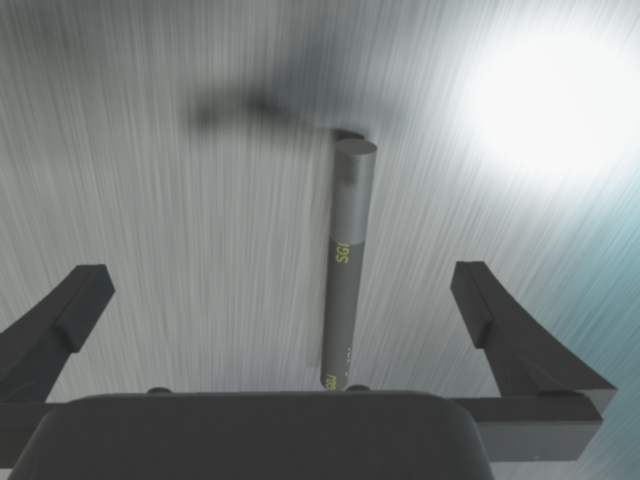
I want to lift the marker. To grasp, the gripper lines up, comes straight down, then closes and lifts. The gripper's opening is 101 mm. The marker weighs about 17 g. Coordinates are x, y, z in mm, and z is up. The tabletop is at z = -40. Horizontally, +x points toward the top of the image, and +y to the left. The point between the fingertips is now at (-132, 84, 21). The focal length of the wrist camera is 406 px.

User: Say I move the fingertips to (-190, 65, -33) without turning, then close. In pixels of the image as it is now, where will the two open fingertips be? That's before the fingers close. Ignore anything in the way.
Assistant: (231, 297) and (438, 295)

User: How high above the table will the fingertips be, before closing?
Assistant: 7 mm

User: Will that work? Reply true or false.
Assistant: true

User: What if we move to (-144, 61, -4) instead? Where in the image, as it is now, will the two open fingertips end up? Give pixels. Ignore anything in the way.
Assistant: (213, 256) and (491, 253)

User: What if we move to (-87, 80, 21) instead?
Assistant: (75, 127) and (507, 125)

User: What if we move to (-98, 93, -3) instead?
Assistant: (81, 134) and (420, 132)
